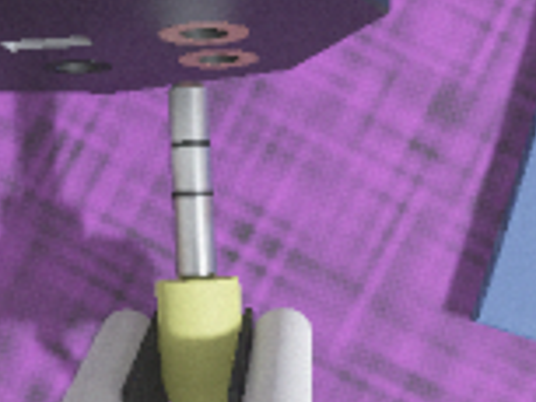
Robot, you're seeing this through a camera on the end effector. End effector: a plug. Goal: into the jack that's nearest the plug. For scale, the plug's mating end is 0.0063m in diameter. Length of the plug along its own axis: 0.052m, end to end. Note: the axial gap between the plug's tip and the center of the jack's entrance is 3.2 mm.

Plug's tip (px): (187, 84)
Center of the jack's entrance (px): (218, 59)
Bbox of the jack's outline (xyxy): [196, 54, 240, 63]
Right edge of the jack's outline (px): (240, 58)
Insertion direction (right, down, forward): [-0.04, -0.99, 0.12]
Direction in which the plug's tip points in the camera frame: [-0.06, -0.99, 0.09]
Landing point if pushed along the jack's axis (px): (187, 63)
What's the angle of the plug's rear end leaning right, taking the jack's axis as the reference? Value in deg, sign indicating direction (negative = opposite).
1
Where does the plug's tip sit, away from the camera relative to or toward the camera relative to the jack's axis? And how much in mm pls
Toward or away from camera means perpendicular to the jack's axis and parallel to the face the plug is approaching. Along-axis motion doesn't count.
Can't tell exactly from this view: somewhere between 4 mm toward and 7 mm away. I'd look again from closer, or from another side.
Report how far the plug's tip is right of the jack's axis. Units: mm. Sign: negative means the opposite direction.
-5
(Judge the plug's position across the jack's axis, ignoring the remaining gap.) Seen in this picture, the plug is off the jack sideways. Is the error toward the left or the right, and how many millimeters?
Toward the left, 5 mm
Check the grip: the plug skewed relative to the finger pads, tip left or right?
Left
